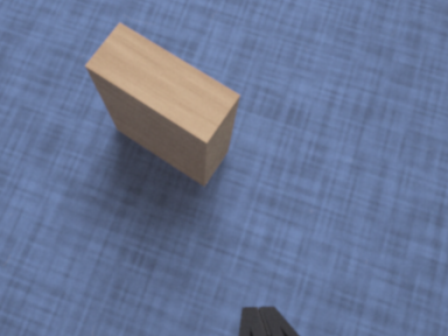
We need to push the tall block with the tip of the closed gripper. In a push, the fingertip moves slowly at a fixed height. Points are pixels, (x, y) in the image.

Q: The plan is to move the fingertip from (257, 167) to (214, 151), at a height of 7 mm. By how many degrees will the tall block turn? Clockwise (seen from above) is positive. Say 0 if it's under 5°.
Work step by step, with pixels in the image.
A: In the image, it goes mostly left.
The center of mass is at (167, 115). Projected to the push's height, it's at (171, 136).
The push's line passes through the center of mass.
Pushing left, through the center of mass, slides it with almost no turn.
Answer: 0
